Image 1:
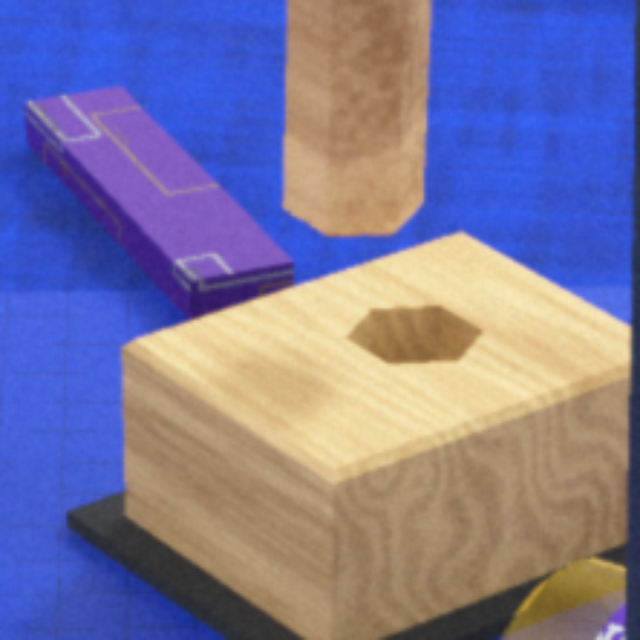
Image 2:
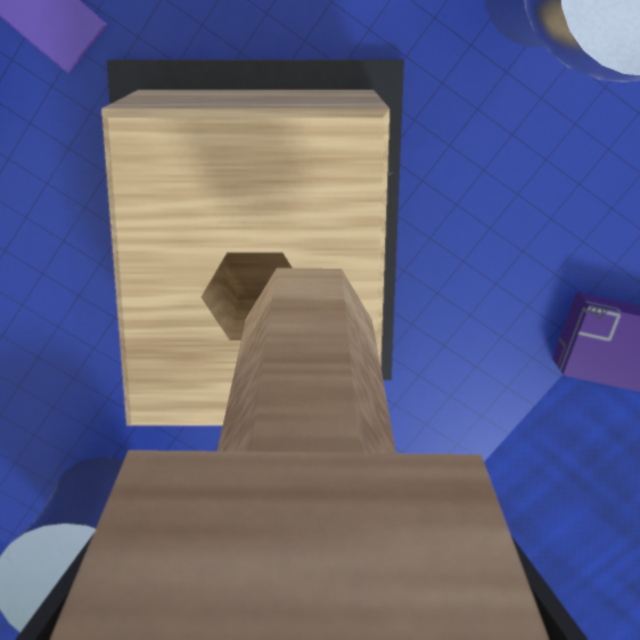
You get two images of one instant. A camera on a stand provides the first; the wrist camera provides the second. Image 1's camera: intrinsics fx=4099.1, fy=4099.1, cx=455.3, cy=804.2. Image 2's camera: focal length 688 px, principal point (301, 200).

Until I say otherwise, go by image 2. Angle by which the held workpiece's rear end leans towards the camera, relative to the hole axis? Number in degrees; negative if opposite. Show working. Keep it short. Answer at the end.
Leading end at (308, 316)
50 mm back along its center line: (305, 504)
If it were straight, that would be at (313, 500)
The difference has a component of 4.1 px away from the camera
At about 7.15 px/mm, that's 4.1 / 7.15 = 0.6 mm
Its rear end leans asin(0.6 / 50) = 1° that way, so its leading end points towards the camera
Final answer: -1

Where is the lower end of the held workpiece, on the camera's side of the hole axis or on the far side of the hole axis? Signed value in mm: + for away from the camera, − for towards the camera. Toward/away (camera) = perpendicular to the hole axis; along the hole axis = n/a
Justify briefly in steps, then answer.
Image 2: leading end at (308, 316), hole at (255, 297)
Image 1: leading end at (353, 211), hole at (414, 334)
Let g be the gap along the axis, d the offset away from image 2's camera, and s the offset to the right in image 2
s ≈ 11.0 mm
In image 2 it looks 2.2 mm out along the axis: 0.41 g + 0.91 d - 0.08 s = 2.2
In image 1 it looks 20.3 mm out along the axis: 0.89 g + 0.26 d + 0.37 s = 20.3
Solving: g = 19.9 mm, d = -5.6 mm
Final answer: -5.6

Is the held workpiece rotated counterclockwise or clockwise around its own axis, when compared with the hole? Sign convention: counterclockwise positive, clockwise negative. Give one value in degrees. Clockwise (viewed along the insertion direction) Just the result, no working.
0

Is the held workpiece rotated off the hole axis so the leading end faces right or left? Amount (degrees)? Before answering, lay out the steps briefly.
Leading end at (308, 316)
50 mm back along its center line: (305, 504)
If it were straight, that would be at (313, 500)
The difference has a component of 7.4 px left
At about 8.46 px/mm, that's 7.4 / 8.46 = 0.9 mm
Its rear end leans asin(0.9 / 50) = 1° that way, so its leading end points right
Final answer: Right, 1°

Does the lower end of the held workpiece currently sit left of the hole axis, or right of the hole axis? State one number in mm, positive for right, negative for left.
11.0

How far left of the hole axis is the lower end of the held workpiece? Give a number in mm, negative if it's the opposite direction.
-11.0
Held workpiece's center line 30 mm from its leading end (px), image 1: (358, 44)
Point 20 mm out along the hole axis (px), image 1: (416, 226)
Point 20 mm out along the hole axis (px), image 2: (249, 340)
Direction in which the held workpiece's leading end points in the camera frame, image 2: [0.02, -0.28, 0.96]
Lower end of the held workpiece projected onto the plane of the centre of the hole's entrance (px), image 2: (307, 277)
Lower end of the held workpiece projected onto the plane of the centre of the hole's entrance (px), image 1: (351, 317)
